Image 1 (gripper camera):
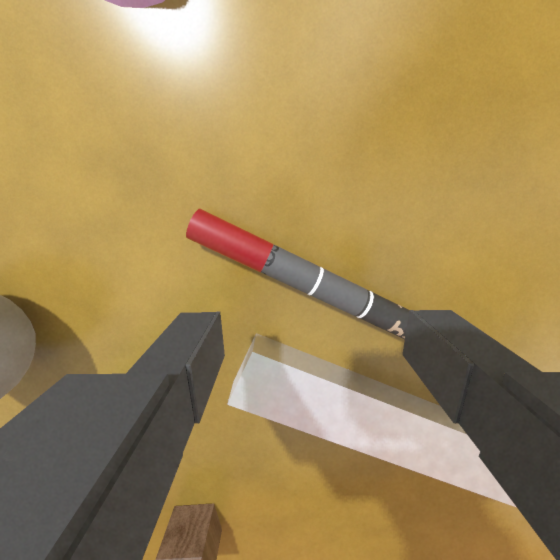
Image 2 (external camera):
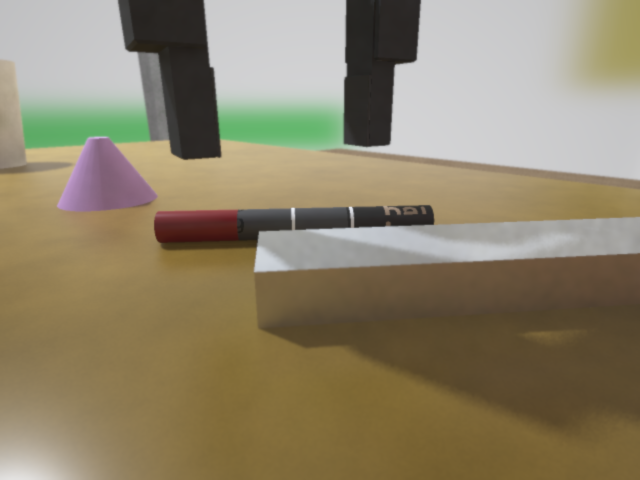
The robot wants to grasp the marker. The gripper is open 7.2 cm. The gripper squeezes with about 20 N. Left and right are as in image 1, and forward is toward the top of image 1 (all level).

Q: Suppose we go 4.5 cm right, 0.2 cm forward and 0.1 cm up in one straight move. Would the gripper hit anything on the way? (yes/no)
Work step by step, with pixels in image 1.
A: Path of the gripper's tip: [313, 333] to [430, 330]
Height above the table: 4.7 cm to 4.8 cm
Nothing is in the way.
Answer: no
